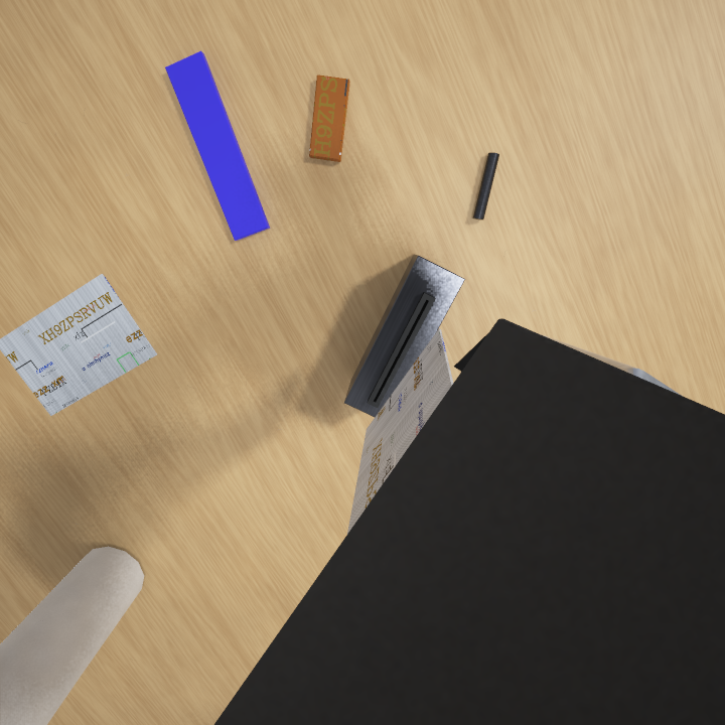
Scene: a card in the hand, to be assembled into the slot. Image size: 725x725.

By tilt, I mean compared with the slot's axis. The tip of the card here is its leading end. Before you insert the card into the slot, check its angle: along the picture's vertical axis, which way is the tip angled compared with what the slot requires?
Up
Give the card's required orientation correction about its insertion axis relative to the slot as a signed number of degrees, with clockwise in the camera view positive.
-6°
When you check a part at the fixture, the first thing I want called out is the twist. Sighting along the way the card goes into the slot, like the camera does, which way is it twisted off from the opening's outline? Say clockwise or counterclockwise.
clockwise
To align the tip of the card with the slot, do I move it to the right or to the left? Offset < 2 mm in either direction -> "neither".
neither
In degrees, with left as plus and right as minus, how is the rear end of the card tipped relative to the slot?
+2°
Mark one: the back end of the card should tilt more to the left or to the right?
right
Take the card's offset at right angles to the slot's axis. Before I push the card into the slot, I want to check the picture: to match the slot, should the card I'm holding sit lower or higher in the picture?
higher
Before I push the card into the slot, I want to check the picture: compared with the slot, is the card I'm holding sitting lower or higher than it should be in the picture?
lower
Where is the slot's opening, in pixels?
(400, 353)
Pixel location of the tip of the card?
(401, 382)
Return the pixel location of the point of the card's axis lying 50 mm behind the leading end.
(398, 453)
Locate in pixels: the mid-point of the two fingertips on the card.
(397, 511)
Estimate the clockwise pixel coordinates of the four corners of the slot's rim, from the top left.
(425, 301), (428, 302), (376, 400), (373, 399)
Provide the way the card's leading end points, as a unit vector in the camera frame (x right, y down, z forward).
[0.10, -0.38, 0.92]
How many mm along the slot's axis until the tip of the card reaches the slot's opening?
Hard to tell when looking along the axis: probably 21 to 42 mm. A side view would help.
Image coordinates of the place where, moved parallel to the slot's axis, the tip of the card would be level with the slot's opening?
(400, 364)
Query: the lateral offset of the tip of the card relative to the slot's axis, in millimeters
5.4 mm
